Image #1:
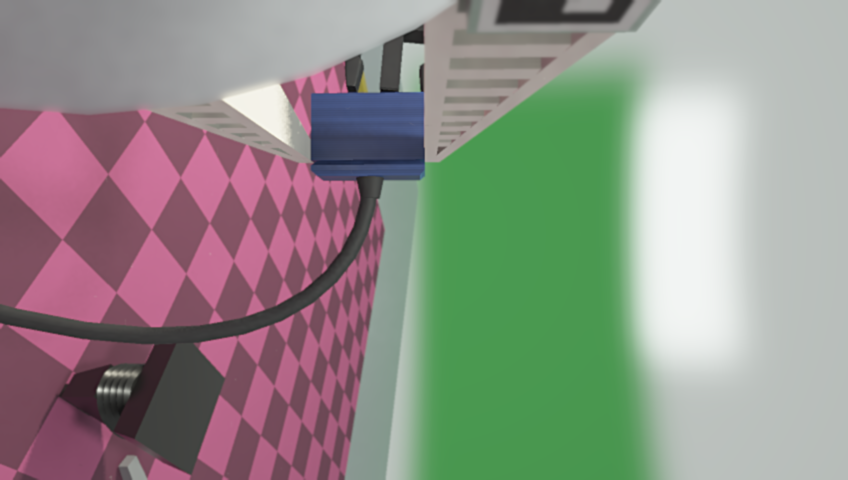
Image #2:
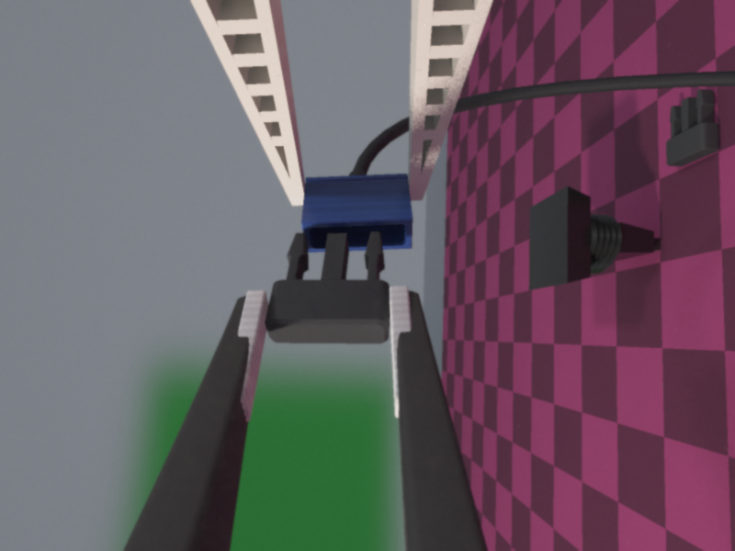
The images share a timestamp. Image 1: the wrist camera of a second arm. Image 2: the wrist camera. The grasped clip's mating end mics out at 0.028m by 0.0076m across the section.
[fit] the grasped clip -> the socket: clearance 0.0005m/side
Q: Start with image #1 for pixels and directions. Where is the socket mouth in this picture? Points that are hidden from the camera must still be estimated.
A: (369, 98)
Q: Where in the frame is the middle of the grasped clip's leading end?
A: (389, 94)
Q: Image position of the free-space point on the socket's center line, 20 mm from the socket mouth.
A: (369, 33)
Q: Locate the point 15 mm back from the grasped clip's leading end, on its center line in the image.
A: (393, 46)
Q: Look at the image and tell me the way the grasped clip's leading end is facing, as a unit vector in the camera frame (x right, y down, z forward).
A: [-0.08, 0.99, -0.10]
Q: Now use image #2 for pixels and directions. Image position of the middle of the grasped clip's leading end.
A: (338, 241)
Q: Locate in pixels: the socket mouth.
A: (358, 236)
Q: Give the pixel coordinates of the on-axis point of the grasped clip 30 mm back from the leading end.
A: (327, 323)
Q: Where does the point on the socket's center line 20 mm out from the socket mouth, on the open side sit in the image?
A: (358, 285)
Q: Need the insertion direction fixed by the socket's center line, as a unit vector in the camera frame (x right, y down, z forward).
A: [-0.02, -0.72, 0.69]
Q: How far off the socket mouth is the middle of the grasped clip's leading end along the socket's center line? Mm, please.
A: 1.5 mm
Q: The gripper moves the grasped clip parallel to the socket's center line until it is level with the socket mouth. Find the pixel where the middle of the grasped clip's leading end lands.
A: (338, 238)
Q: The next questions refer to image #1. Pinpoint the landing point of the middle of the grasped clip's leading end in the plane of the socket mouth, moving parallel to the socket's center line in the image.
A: (389, 98)
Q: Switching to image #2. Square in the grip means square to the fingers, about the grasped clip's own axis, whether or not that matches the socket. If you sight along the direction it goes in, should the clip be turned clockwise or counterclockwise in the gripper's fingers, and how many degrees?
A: Clockwise, 3 degrees
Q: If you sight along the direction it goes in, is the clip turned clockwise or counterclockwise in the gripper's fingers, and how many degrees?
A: Counterclockwise, 3 degrees
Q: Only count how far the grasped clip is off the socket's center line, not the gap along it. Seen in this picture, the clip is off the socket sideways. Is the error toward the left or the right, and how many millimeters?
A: Toward the left, 5.7 mm
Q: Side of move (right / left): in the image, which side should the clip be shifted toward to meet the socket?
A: Right
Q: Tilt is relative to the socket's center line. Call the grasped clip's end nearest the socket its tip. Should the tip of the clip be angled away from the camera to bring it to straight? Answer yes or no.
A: yes
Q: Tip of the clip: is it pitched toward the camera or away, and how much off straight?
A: Toward, 4°
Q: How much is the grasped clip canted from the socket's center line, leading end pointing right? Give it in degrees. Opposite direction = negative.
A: +5
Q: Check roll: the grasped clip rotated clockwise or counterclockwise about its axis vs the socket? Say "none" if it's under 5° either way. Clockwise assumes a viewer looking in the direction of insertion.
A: none
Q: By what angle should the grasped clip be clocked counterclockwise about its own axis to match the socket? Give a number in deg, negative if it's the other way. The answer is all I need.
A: -3
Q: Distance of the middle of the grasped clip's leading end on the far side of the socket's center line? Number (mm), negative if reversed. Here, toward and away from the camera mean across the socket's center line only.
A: +0.5
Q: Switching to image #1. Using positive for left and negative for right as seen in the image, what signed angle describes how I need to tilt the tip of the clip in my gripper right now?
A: -5°
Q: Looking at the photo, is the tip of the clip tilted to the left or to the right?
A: To the left.
